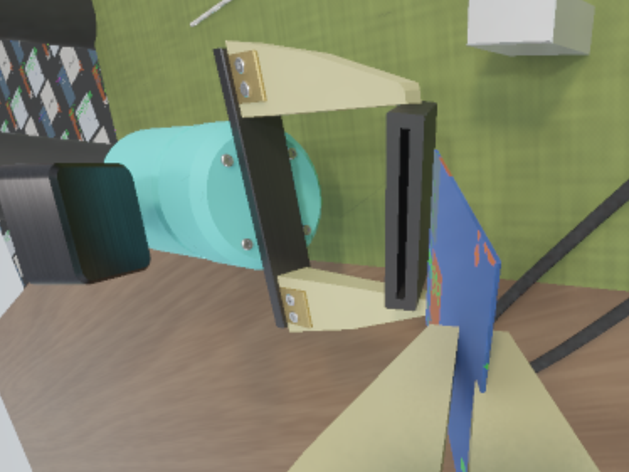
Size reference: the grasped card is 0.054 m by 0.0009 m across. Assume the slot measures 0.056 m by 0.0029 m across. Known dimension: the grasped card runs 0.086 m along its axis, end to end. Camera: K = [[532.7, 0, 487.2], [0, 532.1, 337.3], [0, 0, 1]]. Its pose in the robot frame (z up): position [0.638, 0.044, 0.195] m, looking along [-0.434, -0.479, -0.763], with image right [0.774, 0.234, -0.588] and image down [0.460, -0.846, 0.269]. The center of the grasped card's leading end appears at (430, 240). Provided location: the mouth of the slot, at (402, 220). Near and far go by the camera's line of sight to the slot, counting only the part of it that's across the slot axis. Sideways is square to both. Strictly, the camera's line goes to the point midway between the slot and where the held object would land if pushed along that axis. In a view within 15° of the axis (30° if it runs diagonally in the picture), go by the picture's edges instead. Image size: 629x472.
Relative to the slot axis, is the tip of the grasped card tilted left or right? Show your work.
Tip at (430, 240)
50 mm back along its center line: (452, 314)
If it were straight, that would be at (406, 312)
The difference has a component of 43.2 px right
At about 4.4 px/mm, that's 43.2 / 4.4 = 9.8 mm
Its back end leans asin(9.8 / 50) = 11° that way, so its tip points left
Final answer: Left

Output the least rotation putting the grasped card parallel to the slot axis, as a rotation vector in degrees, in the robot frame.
[2, -12, -1]

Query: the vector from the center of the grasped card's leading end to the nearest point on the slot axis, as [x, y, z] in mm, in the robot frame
[-8.4, 0.9, 6.1]

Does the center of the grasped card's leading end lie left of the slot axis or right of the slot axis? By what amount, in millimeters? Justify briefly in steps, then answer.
Tip at (430, 240), slot at (402, 220)
Gap along the axis ≈ 9.1 mm
Pushed straight in, it lands at (434, 231)
Its miss has a component of 33.0 px right
Scale that way ≈ 3.17 px/mm
Offset = 33.0 / 3.17 = 10.4 mm
Final answer: 10.4 mm right

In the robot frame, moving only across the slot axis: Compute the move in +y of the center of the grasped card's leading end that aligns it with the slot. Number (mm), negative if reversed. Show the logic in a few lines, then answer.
Move right ≈ -10.4 mm, along [0.79, -0.22, -0.57]
Move away from the camera ≈ 1.4 mm, along [-0.18, -0.98, 0.13]
y: -10.4 × -0.22 + 1.4 × -0.98 = 0.9 mm
Final answer: 0.9

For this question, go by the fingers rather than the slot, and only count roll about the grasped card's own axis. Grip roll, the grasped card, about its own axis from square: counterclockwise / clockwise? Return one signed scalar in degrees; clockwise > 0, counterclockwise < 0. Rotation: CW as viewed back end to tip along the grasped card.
0

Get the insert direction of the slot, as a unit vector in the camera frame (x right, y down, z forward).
[0.02, -0.49, 0.87]

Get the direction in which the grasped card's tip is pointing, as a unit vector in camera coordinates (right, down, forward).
[-0.19, -0.49, 0.85]

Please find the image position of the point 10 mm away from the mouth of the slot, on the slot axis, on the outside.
(397, 230)

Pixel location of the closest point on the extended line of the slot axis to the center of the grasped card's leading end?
(397, 229)

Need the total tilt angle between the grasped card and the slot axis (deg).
12
